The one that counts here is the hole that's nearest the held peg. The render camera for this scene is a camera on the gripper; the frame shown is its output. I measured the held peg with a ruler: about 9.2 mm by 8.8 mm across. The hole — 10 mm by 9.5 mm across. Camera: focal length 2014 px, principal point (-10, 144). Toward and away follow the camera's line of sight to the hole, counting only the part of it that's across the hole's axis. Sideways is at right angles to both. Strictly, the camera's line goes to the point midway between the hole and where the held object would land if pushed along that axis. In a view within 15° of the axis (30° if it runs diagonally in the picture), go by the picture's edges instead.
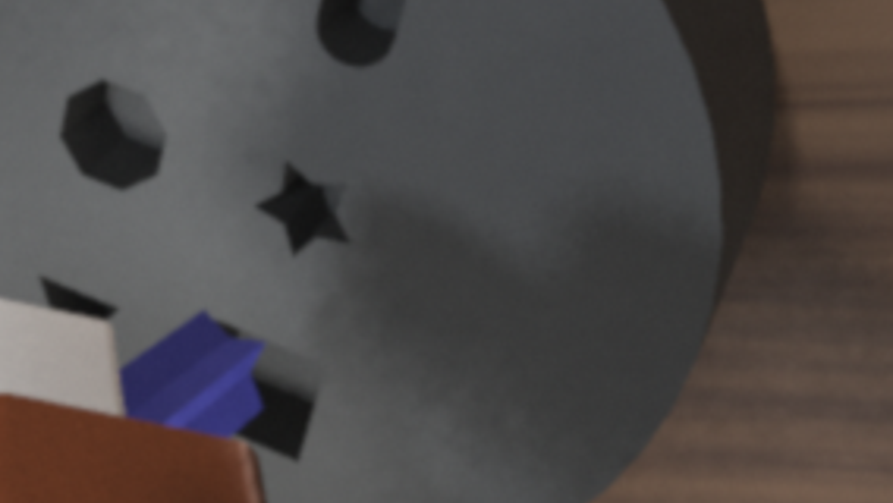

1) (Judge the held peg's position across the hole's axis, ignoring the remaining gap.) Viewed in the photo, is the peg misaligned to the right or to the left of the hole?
Right

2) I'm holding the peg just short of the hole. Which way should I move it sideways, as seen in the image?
Left.

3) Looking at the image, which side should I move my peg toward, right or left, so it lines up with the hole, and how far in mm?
Left, 3.1 mm

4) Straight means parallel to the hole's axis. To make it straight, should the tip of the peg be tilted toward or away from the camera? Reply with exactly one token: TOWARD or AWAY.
TOWARD

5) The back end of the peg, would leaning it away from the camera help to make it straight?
Yes

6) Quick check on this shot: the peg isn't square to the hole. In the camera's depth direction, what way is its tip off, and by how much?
Away from the camera, 7°

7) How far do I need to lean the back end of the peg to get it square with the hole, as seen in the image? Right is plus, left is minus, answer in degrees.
6°

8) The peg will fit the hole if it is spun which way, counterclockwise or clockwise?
counterclockwise

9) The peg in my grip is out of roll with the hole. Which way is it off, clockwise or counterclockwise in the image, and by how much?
Clockwise, by 4°.

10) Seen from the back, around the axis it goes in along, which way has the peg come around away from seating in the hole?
Clockwise
